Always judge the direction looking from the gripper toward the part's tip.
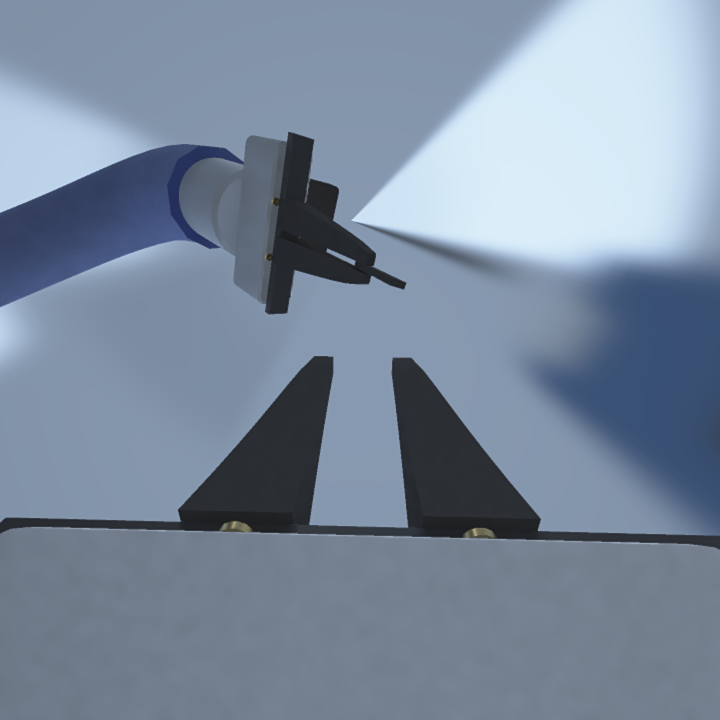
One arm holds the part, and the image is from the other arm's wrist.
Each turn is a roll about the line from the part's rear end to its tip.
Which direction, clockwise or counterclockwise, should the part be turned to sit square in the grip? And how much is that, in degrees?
clockwise, 7°

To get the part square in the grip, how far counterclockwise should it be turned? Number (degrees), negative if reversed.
-7
